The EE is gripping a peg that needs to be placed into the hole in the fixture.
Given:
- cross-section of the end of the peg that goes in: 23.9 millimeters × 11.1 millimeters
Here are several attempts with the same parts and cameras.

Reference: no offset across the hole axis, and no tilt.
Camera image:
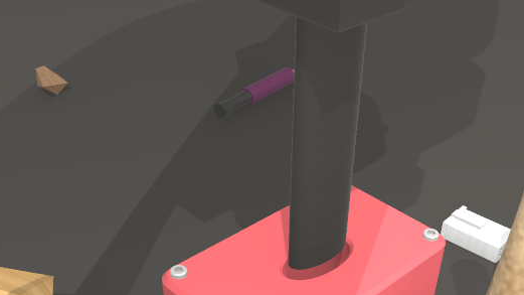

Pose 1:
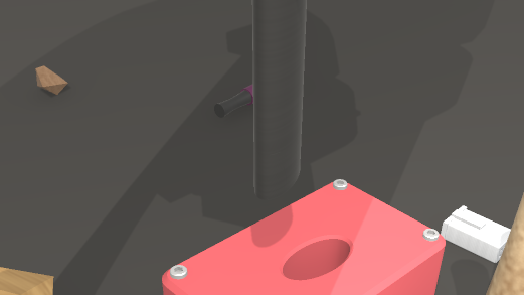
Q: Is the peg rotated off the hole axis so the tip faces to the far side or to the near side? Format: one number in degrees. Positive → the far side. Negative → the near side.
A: 1
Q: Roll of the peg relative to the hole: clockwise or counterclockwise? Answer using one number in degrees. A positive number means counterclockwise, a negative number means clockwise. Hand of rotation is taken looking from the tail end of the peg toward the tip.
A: 26
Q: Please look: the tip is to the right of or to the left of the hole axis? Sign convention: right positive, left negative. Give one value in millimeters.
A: -13
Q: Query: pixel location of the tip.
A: [277, 178]

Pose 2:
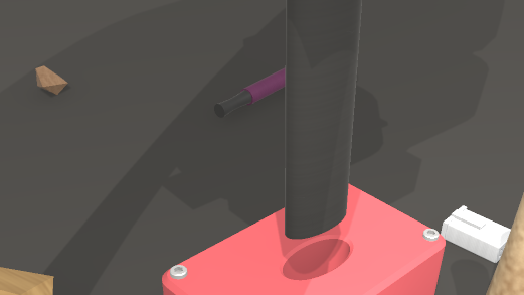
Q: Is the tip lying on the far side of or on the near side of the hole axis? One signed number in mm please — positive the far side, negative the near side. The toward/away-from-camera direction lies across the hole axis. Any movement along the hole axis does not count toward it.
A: 0
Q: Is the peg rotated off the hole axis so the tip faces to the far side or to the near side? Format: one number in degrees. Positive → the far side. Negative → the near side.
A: 0
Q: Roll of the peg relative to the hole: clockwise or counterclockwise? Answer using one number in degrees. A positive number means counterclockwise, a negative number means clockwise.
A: -3
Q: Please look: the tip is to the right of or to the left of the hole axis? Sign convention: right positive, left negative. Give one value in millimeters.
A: -1
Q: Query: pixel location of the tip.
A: [316, 222]

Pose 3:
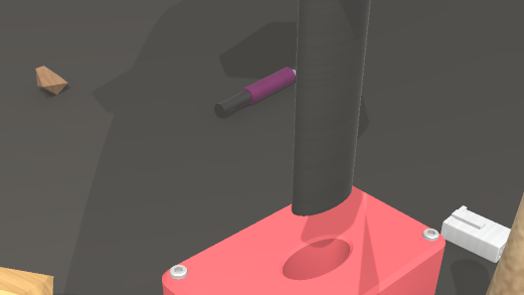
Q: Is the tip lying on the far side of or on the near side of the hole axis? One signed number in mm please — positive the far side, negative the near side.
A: 1
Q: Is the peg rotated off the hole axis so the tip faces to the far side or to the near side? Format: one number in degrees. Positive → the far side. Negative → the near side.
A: 0
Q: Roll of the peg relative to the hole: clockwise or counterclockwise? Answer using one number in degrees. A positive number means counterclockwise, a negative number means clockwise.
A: 0
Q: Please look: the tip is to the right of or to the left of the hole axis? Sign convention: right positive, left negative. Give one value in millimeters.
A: 0
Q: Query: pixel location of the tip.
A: [322, 198]

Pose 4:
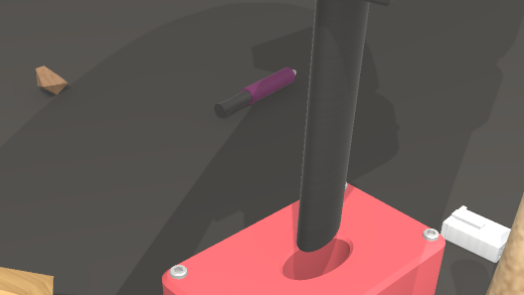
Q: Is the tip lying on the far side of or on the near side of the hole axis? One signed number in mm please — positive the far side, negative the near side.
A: 2
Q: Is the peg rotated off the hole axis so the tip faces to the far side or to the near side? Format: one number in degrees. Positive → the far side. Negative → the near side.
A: 2
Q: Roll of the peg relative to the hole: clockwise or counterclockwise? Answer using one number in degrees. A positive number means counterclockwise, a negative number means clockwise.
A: 20
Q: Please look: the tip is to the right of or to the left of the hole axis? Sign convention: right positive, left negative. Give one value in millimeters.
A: 0
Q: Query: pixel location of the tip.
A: [319, 230]

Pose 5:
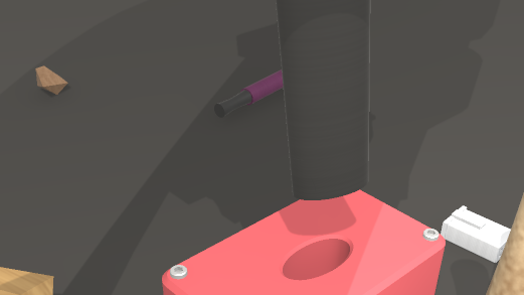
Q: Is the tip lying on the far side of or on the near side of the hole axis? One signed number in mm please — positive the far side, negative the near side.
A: 5
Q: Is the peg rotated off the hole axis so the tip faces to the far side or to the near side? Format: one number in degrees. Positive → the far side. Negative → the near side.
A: 5
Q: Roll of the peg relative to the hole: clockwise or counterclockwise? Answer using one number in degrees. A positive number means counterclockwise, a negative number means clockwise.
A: -30
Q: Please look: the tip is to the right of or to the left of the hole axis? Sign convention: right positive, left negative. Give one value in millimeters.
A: 3
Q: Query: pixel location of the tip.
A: [330, 187]

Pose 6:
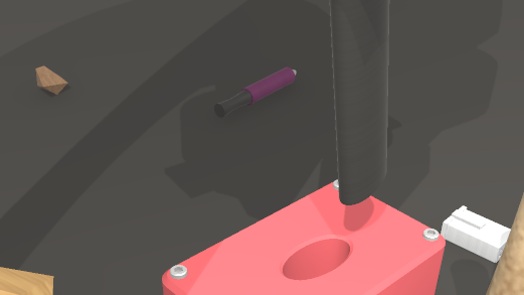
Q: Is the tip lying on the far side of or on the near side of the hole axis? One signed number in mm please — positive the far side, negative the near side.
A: 12
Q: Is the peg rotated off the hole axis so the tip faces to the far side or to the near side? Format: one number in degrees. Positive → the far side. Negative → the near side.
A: 7
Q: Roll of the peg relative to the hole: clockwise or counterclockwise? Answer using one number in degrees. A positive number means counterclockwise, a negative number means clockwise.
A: 13
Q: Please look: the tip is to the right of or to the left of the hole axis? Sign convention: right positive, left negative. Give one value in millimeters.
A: 12
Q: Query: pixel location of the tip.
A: [363, 182]

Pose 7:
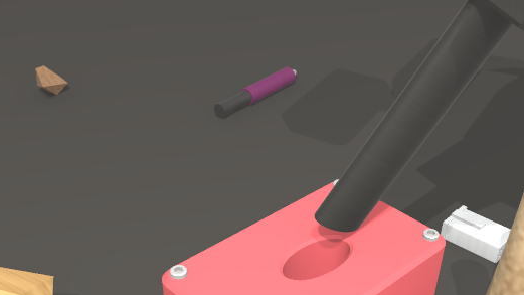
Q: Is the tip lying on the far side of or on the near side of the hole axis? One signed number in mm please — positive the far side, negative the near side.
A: 13
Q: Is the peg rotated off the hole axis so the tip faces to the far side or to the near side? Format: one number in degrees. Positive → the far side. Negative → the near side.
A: -10
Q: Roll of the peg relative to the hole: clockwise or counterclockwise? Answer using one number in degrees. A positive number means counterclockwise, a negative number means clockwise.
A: -1
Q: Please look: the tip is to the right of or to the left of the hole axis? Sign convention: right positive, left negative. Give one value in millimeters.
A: 6
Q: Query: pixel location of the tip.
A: [337, 220]
